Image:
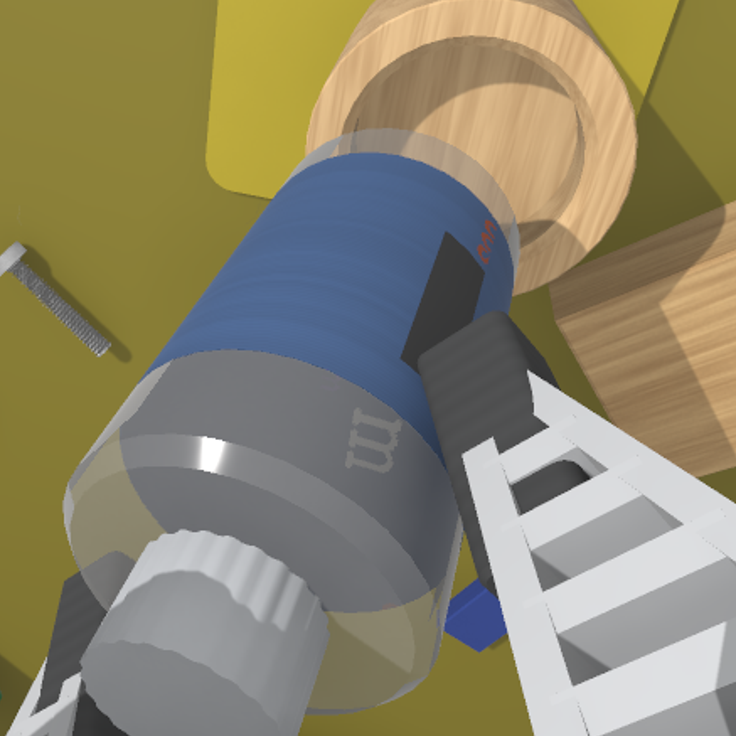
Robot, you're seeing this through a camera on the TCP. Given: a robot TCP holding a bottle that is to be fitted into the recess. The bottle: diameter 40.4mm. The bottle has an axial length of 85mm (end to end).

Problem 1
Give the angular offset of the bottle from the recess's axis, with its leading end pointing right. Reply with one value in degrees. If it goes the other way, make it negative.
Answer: 8
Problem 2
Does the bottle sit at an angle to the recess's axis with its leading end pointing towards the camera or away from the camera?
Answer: Towards
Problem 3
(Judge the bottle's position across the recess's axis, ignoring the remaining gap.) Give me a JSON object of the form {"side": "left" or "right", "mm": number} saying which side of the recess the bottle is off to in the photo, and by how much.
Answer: {"side": "left", "mm": 10.5}
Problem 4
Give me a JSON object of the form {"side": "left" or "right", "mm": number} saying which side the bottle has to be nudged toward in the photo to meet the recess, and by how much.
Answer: {"side": "right", "mm": 10.5}
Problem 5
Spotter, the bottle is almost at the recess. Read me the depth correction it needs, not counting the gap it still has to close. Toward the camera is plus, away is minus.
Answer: +6.0 mm
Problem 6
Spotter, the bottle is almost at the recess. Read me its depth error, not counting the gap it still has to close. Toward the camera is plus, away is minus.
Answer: -6.0 mm
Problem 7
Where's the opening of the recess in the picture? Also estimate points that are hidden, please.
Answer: (463, 165)
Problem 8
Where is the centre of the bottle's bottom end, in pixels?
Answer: (394, 237)
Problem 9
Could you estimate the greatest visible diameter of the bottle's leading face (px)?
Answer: 220 px
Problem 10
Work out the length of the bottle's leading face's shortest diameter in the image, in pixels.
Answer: 185 px
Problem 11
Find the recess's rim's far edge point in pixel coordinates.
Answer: (451, 267)
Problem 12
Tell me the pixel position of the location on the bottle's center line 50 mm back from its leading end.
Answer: (302, 442)
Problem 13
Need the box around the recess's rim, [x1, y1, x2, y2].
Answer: [348, 48, 585, 267]
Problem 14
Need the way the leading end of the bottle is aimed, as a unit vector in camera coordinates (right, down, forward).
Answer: [0.35, -0.55, 0.76]
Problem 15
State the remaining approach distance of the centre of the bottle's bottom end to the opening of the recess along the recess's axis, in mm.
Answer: 19.9 mm
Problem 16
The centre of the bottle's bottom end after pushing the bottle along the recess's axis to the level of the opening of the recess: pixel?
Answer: (402, 192)
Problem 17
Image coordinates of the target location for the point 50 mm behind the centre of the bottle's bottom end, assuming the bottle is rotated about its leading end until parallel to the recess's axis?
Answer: (363, 421)
